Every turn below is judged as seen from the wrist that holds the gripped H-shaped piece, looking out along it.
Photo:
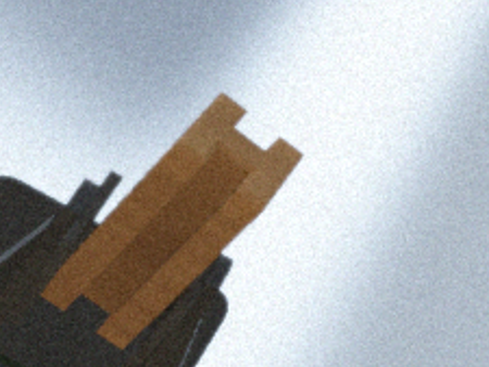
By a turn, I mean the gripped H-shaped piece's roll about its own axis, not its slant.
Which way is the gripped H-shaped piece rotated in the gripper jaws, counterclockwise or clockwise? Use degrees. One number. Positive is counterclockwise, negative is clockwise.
5
